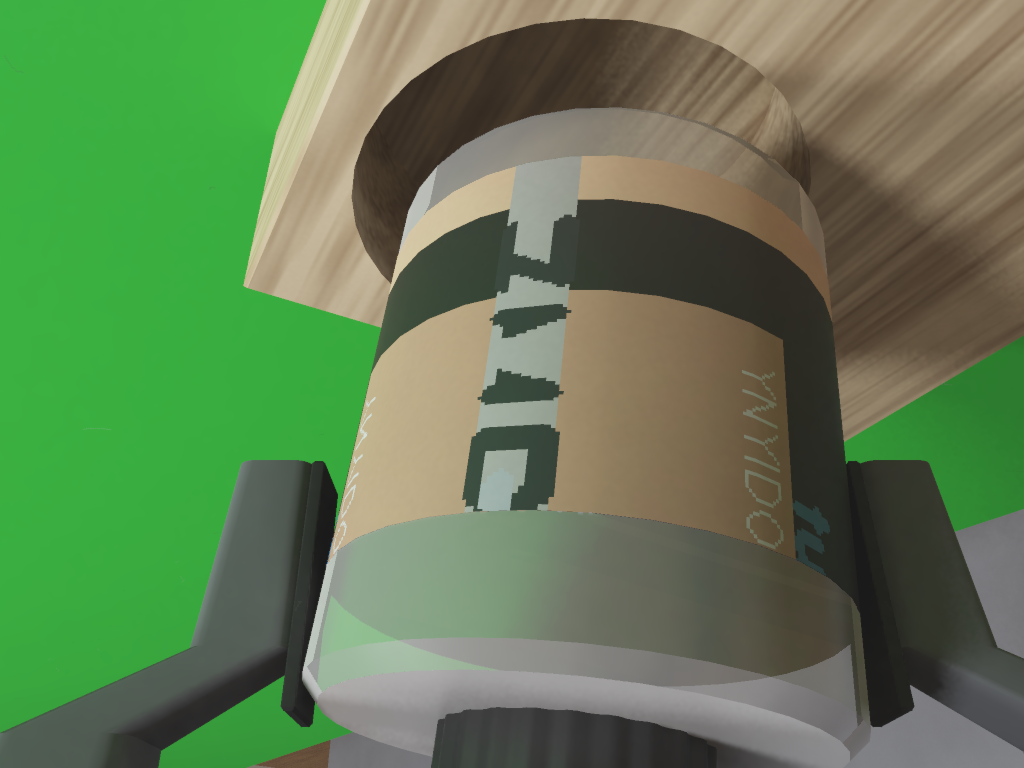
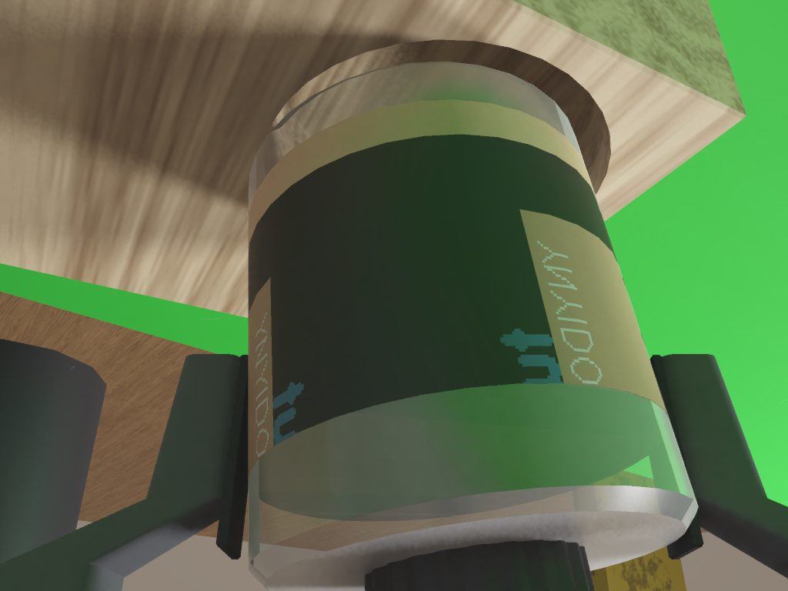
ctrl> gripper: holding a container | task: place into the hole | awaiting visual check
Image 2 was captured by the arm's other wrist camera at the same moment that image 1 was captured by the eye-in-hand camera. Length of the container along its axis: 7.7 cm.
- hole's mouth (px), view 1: [578, 218]
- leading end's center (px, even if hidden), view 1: [608, 259]
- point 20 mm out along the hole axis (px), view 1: [584, 332]
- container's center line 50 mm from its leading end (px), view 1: [584, 603]
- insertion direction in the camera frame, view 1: [0.00, -0.84, 0.55]
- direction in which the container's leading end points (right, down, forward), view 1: [0.11, -0.85, 0.52]
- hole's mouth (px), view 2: [435, 178]
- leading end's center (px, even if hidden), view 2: [413, 184]
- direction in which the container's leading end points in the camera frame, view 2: [-0.11, -0.85, 0.51]
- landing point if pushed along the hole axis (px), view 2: [412, 165]
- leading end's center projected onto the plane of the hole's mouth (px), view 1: [606, 236]

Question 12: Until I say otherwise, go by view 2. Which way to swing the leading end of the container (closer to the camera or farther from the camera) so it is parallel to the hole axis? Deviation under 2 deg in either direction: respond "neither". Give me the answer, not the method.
neither

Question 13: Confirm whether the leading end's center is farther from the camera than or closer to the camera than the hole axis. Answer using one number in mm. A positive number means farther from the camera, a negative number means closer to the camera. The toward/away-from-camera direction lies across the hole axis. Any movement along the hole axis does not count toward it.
-3.8

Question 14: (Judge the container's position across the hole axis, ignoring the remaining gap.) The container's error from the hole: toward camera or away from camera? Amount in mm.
Toward camera, 3.8 mm.

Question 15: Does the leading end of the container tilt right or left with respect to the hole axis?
left

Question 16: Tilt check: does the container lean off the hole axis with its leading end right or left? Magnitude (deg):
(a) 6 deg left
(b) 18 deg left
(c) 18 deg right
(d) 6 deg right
a

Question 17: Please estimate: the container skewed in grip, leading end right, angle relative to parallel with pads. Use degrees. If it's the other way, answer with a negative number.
-6
